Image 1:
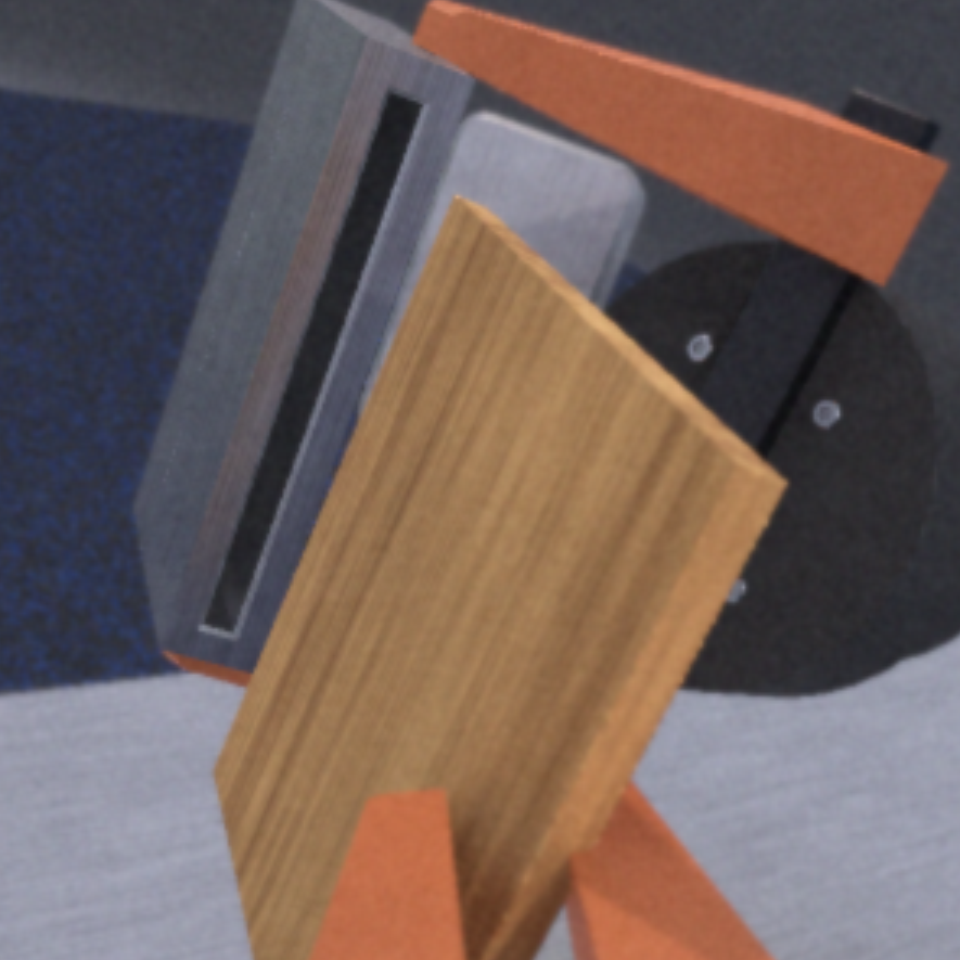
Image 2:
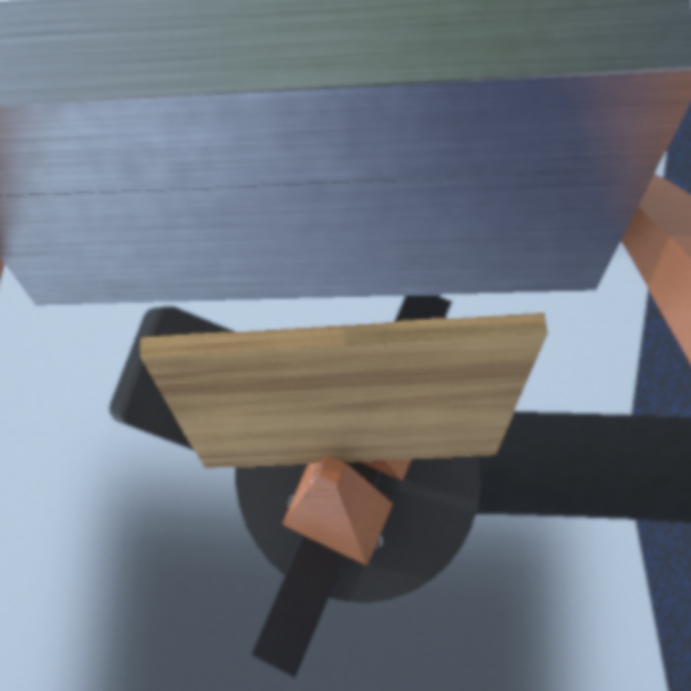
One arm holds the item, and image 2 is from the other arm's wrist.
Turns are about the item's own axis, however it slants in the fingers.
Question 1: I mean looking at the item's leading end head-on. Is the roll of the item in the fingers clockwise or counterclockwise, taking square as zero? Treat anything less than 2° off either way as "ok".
counterclockwise
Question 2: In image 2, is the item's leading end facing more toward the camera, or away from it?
toward
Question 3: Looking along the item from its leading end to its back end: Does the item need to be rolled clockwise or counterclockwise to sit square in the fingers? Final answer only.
clockwise
